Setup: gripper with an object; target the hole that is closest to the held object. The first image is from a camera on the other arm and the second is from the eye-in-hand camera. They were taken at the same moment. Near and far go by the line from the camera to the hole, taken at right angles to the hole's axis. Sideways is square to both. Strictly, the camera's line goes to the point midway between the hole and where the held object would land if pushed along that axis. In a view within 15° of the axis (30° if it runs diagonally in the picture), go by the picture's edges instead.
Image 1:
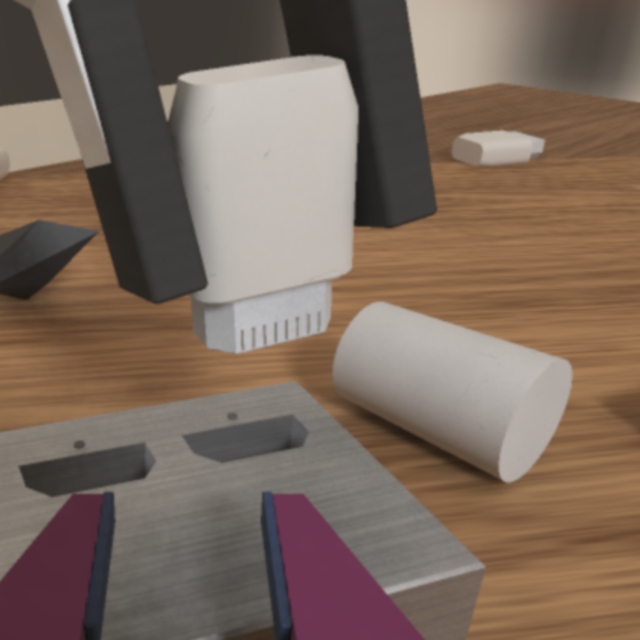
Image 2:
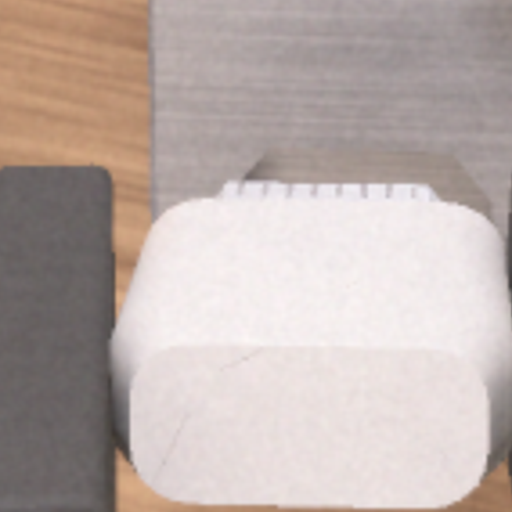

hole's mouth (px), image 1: [250, 439]
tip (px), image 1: [267, 331]
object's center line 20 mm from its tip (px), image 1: [264, 209]
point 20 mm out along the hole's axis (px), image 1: [257, 338]
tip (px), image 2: [327, 245]
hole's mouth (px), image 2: [360, 209]
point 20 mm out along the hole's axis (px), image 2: [331, 278]
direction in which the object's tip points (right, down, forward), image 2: [0.08, -0.29, 0.95]
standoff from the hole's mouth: 23 mm
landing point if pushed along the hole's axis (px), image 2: [360, 169]
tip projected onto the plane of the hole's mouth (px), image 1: [258, 449]

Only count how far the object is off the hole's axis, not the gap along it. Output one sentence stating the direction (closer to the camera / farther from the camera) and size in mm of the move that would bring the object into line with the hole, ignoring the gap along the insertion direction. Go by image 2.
Move it 3 mm farther from the camera.

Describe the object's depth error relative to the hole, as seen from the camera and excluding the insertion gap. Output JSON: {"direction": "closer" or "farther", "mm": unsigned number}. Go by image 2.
{"direction": "closer", "mm": 3}

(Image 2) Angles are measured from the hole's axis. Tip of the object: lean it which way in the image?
Right

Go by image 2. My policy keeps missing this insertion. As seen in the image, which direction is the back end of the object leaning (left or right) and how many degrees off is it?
Right, 5 degrees

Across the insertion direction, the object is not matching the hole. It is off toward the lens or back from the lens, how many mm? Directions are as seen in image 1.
Toward the lens, 3 mm.

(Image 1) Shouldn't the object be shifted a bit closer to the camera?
No
